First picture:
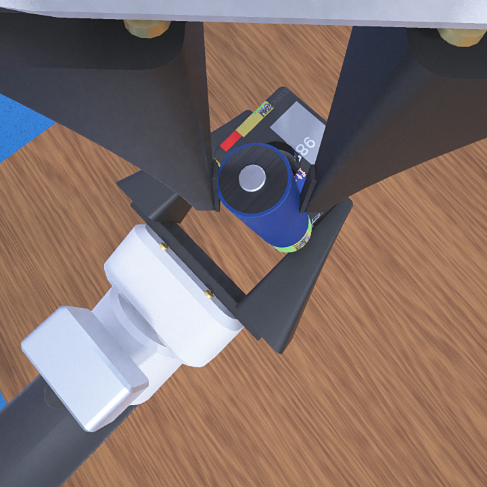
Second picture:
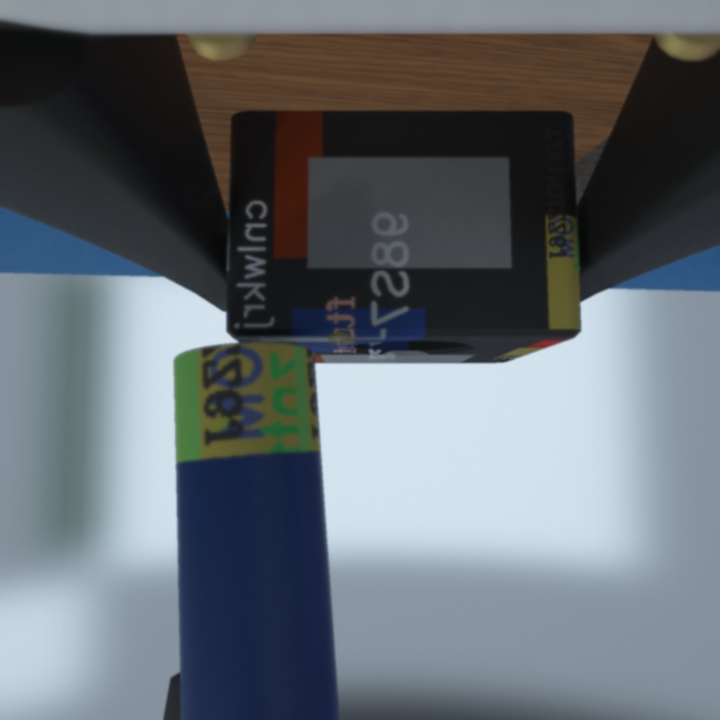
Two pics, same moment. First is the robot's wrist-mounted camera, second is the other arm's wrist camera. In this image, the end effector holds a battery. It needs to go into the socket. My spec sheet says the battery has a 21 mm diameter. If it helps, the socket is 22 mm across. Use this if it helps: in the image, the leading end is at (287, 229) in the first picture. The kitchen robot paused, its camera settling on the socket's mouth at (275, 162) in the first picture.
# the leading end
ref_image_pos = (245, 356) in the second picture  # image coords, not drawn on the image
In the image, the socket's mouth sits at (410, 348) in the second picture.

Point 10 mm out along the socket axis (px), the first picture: (274, 154)
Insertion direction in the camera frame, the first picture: [0.12, 0.16, 0.98]
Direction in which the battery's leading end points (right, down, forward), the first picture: [0.24, 0.16, 0.96]
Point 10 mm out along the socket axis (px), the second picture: (410, 402)
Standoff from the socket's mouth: 3.4 mm
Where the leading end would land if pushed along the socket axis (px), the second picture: (246, 334)
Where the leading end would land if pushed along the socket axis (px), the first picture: (287, 230)

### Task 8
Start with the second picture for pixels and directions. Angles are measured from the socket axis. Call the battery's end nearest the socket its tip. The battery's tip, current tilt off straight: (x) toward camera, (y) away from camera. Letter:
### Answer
y

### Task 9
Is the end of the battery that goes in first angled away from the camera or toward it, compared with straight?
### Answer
away

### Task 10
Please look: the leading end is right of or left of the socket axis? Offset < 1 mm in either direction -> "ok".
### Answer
Left

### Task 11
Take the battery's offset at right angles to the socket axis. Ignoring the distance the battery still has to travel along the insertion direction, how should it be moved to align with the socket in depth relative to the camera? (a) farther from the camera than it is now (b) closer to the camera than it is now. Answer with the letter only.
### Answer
a

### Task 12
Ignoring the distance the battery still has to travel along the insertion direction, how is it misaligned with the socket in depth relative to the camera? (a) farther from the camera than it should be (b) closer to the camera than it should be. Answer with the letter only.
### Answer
b

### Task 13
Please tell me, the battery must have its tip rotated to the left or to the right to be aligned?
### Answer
To the right.

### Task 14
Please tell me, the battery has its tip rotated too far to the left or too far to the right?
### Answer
Too far to the left.
